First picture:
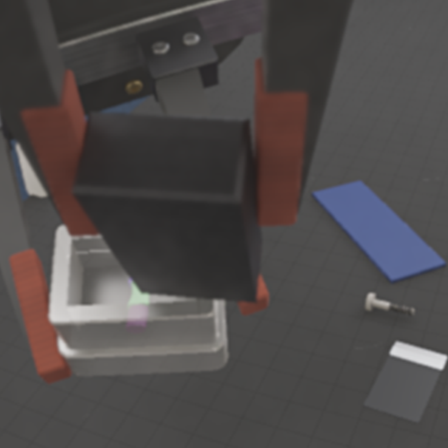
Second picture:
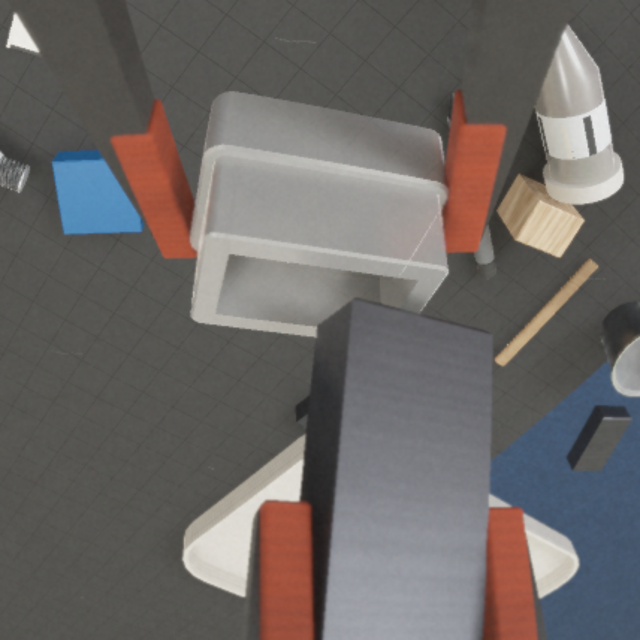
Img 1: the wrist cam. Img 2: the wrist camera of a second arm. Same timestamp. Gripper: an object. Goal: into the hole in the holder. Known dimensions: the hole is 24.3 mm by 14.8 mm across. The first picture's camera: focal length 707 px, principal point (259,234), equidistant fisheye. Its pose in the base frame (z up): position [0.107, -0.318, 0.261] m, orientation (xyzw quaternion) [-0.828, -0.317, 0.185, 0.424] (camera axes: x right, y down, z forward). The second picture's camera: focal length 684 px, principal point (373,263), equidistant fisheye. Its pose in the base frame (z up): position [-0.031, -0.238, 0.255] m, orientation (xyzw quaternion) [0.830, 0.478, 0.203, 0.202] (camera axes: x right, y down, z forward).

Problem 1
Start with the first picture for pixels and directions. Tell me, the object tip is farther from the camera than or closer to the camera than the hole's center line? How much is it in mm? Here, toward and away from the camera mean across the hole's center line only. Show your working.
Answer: The first picture: leading end at (202,269), hole at (131,268)
The second picture: leading end at (404,325), hole at (312,298)
Let g be the gap along the axis, d the offset away from the first picture's camera, and s the offset to the right in the first picture
s ≈ 12.9 mm
In the first picture it looks -3.9 mm out along the axis: 0.51 g + 0.86 d - 0.08 s = -3.9
In the second picture it looks 3.7 mm out along the axis: 0.85 g - 0.53 d + 0.02 s = 3.7
Solving: g = 1.4 mm, d = -4.2 mm
Final answer: 4.2 mm closer
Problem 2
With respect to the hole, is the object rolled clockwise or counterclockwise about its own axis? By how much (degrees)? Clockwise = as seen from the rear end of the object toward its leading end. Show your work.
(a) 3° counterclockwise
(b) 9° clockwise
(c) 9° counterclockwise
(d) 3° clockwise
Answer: Across its leading end, its midline runs from (149,265) to (255,273)
Matched to the hole, that would run from (149,273) to (256,264)
So it's rolled about 9° clockwise
Final answer: b
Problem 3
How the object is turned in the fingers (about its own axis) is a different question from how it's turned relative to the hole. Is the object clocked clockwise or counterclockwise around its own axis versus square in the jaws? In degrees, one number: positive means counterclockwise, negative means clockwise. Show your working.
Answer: Across its leading end, its midline runs from (149,265) to (255,273)
Square in the fingers, that would run from (149,273) to (256,265)
So it's rolled about 9° clockwise
Final answer: -9
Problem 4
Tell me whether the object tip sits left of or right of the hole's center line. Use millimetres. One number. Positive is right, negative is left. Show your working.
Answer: Leading end at (202,269), hole at (131,268)
Gap along the axis ≈ 1.4 mm
Pushed straight in, it lands at (202,272)
Its miss has a component of 69.0 px right
Scale that way ≈ 5.33 px/mm
Offset = 69.0 / 5.33 = 12.9 mm
Final answer: 12.9
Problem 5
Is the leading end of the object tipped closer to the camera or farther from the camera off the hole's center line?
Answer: Farther
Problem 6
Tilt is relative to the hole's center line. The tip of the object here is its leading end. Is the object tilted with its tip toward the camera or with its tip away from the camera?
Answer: It's tilted 10° with its tip away from the camera.
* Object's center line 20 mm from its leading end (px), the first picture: (187,229)
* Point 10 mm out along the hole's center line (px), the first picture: (123,241)
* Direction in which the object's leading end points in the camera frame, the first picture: [0.04, 0.36, 0.93]
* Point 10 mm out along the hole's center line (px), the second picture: (312,366)
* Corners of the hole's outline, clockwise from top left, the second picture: (228,253), (418,280), (382,334), (215,314)
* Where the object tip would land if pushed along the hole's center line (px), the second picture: (404,316)
